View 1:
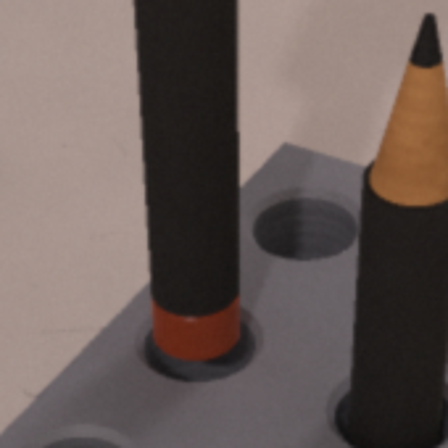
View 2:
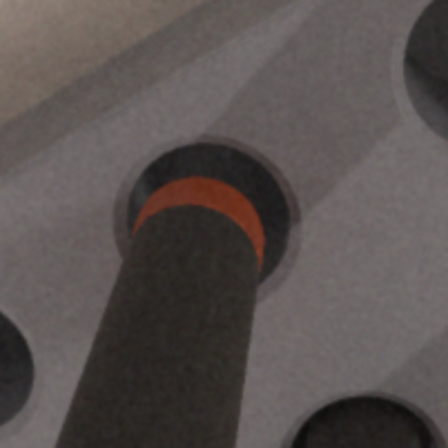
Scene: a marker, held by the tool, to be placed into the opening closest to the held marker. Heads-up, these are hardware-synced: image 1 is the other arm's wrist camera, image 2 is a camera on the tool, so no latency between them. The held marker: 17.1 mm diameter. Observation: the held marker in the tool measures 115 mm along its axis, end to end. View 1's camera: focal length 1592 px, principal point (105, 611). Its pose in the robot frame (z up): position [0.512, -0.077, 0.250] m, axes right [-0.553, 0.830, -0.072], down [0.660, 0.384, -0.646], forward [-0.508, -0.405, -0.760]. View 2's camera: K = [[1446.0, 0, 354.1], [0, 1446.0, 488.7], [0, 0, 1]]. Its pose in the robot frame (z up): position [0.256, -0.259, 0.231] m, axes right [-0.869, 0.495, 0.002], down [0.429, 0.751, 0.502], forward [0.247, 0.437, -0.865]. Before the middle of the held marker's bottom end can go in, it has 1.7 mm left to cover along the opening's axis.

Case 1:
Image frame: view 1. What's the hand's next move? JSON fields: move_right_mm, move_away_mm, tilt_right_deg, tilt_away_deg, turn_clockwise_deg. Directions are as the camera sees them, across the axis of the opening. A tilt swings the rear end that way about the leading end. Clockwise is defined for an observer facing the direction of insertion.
{"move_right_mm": 0.4, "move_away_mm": 1.0, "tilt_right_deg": 0, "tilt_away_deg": 0, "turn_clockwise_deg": 0}
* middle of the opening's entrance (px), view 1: (199, 339)
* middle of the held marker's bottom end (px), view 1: (196, 335)
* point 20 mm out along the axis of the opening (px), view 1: (196, 256)
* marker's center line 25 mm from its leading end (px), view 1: (193, 230)
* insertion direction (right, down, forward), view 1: [0.07, 0.65, 0.76]
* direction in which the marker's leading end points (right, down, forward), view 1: [0.07, 0.65, 0.76]
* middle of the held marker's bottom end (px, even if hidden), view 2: (200, 236)
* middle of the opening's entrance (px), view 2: (207, 227)
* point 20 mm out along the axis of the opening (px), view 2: (193, 284)
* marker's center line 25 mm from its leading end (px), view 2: (182, 311)
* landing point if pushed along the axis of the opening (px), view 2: (201, 232)
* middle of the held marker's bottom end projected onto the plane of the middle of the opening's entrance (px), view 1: (196, 342)
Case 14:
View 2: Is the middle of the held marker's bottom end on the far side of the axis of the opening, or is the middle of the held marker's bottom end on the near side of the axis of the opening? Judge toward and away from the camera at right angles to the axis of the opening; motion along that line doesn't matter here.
far side
